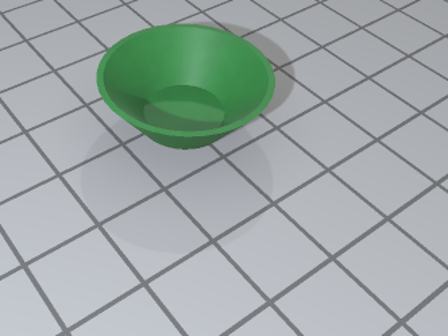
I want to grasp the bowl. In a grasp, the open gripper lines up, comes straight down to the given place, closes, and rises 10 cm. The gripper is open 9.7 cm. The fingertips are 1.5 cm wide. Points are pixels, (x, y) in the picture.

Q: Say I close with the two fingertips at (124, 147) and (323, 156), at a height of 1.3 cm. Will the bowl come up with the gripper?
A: No.
